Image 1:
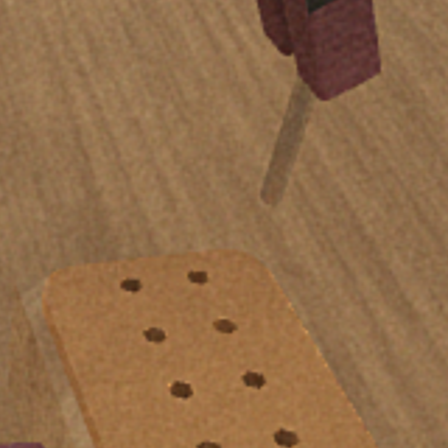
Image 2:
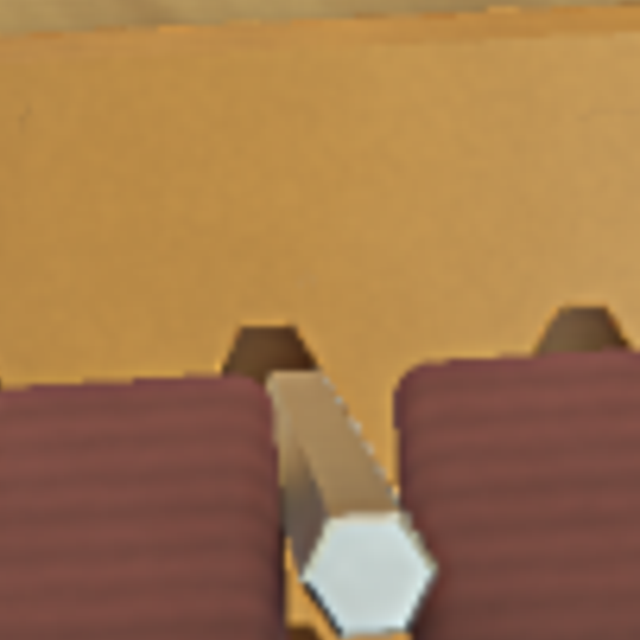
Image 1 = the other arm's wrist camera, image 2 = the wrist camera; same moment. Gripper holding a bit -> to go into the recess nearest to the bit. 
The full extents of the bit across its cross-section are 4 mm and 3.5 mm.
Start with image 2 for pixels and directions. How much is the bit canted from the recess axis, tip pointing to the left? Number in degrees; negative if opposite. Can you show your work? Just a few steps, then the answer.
Tip at (299, 412)
30 mm back along its center line: (339, 505)
If it were straight, that would be at (310, 524)
The difference has a component of 28.6 px to the right
At about 30.65 px/mm, that's 28.6 / 30.65 = 0.9 mm
Its rear end leans asin(0.9 / 30) = 2° that way, so its tip points to the left
Final answer: 2

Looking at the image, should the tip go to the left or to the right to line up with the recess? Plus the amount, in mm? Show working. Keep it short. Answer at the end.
Tip at (299, 412), recess at (269, 369)
Gap along the axis ≈ 29.7 mm
Pushed straight in, it lands at (291, 338)
Its miss has a component of 22.7 px to the right
Scale that way ≈ 20.61 px/mm
Offset = 22.7 / 20.61 = 1.1 mm
Final answer: Left, 1.1 mm

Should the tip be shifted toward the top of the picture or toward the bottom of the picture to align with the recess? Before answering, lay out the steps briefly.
Tip at (299, 412), recess at (269, 369)
Gap along the axis ≈ 29.7 mm
Pushed straight in, it lands at (291, 338)
Its miss has a component of 30.9 px toward the top of the picture
Scale that way ≈ 20.64 px/mm
Offset = 30.9 / 20.64 = 1.5 mm
Final answer: Down
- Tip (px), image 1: (270, 199)
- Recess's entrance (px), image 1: (225, 325)
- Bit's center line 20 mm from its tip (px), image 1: (304, 94)
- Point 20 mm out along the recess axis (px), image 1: (247, 241)
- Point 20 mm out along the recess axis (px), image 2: (271, 420)
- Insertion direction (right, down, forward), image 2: [-0.10, -0.16, 0.98]
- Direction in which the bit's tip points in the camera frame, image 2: [-0.13, -0.14, 0.98]
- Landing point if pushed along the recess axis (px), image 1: (234, 328)
